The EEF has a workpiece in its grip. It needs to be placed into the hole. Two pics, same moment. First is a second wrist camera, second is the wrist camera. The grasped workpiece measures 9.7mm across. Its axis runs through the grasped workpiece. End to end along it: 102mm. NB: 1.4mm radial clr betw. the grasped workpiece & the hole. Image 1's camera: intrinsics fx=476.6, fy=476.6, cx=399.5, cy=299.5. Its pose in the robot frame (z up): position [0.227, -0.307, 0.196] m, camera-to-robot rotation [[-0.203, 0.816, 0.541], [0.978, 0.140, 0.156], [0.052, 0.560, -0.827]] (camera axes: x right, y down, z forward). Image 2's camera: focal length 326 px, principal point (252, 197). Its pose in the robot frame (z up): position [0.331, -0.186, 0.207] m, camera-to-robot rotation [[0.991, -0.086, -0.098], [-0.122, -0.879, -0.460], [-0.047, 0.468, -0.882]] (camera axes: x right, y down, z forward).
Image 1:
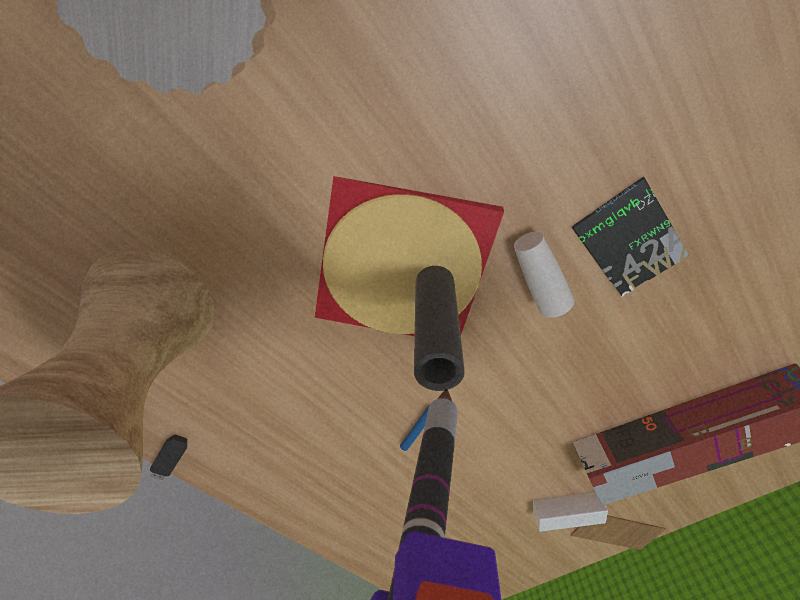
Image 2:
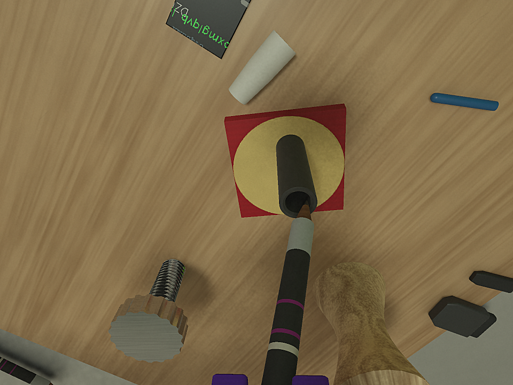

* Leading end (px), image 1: (446, 389)
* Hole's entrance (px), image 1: (439, 373)
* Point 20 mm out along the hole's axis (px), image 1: (441, 414)
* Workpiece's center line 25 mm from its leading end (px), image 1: (440, 429)
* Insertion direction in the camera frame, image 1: [0.04, -0.55, 0.84]
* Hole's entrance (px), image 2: (298, 203)
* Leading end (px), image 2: (306, 201)
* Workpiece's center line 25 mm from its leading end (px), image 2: (299, 244)
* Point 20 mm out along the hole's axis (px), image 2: (302, 230)
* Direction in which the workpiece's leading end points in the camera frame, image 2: [0.22, -0.69, 0.68]
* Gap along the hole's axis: 4 mm
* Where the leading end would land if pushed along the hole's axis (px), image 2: (305, 196)
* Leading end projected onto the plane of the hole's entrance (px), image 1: (446, 382)
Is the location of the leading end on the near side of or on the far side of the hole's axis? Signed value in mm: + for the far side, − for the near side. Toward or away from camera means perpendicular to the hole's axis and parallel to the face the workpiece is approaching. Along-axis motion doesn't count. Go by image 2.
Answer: -3
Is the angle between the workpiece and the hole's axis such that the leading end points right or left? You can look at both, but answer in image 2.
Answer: Right
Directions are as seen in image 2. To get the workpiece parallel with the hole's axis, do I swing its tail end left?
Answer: No
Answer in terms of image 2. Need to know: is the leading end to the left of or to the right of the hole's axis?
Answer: Right
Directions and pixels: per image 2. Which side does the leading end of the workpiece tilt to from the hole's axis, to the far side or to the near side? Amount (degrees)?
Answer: 10° to the near side
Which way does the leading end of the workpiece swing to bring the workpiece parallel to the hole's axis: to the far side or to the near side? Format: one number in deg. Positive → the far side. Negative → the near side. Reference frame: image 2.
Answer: 10
